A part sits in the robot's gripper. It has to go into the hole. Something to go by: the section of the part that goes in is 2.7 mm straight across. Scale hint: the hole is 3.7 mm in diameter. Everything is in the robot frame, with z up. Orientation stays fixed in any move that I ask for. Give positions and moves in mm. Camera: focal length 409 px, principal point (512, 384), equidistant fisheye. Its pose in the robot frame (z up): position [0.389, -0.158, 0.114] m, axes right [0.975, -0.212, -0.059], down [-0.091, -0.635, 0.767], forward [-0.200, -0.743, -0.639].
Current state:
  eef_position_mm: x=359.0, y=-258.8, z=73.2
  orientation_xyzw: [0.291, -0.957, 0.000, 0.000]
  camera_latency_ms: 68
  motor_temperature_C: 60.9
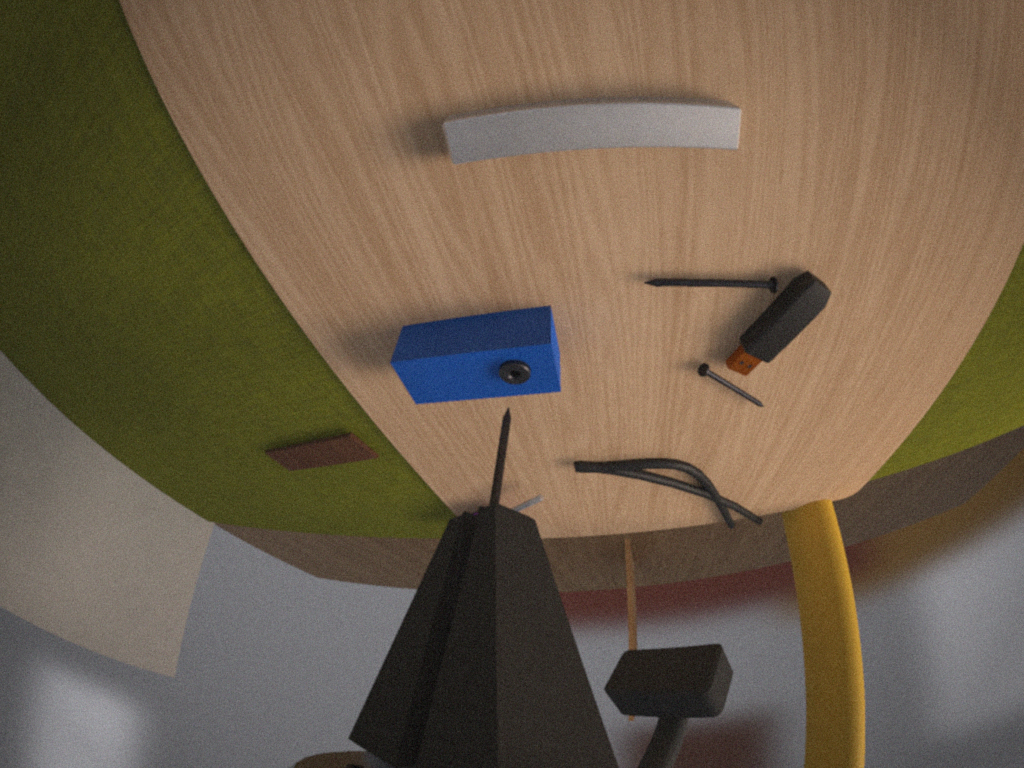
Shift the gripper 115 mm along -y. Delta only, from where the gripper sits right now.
x=0.0, y=-115.0, z=0.0
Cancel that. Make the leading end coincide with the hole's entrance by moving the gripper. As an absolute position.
x=359.8, y=-260.1, z=58.5
